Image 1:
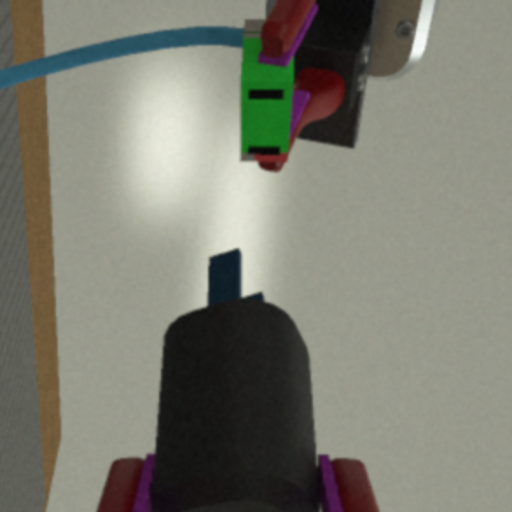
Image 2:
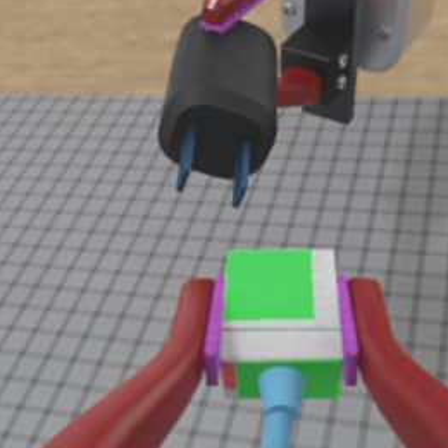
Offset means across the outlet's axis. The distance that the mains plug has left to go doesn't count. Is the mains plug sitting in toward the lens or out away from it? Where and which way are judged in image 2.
out
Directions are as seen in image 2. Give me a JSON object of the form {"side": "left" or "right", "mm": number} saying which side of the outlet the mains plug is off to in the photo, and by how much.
{"side": "left", "mm": 14.2}
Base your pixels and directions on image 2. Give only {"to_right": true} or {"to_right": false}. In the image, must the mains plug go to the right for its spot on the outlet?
{"to_right": true}
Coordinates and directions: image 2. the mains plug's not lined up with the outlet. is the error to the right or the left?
to the left
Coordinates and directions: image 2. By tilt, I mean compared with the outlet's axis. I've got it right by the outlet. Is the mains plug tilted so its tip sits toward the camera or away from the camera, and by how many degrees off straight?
Tip away from the camera, 2°
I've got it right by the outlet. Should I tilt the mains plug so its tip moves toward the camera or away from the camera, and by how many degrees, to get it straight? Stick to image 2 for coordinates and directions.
Tip toward the camera, 2°
